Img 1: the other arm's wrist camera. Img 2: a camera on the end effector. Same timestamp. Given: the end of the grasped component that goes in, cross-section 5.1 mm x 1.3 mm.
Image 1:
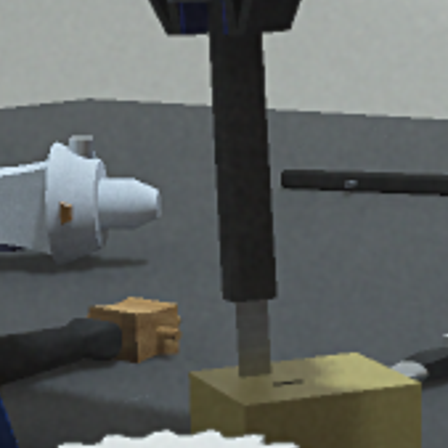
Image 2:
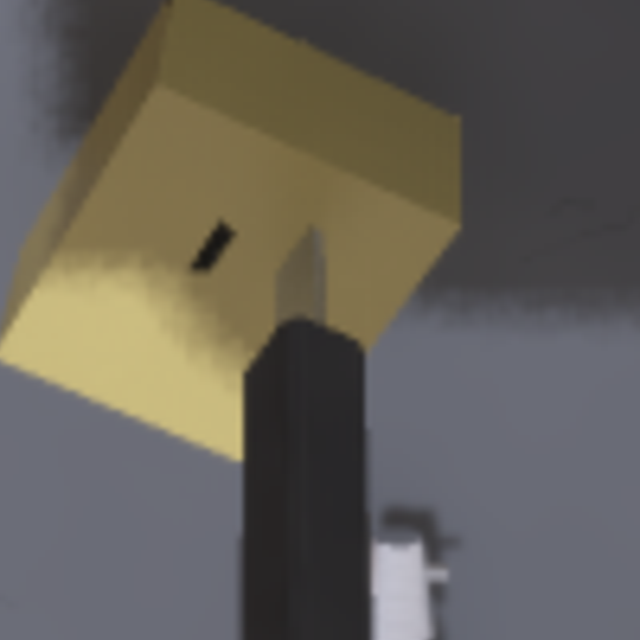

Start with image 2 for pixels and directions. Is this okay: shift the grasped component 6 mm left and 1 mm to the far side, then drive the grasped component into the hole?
No. Tilt the grasped component's back end 3° left, pivoting on its tip. Then make that move, and guide it straight in.
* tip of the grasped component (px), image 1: x=254, y=375
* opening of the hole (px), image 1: x=288, y=382
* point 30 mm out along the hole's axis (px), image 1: x=283, y=183
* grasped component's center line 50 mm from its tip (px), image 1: x=235, y=40
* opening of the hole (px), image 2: x=213, y=249
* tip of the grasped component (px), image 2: x=302, y=250
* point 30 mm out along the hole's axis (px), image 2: x=170, y=563
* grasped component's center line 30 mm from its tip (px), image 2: x=305, y=576
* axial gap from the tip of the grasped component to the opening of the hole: 0 mm
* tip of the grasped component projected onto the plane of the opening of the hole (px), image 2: x=302, y=246
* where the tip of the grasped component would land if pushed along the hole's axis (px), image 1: x=254, y=378
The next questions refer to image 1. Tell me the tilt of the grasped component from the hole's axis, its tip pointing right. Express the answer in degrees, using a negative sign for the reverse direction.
1
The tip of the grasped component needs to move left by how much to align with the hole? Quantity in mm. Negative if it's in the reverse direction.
-5
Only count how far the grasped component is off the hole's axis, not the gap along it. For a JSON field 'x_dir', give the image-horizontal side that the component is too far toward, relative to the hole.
left
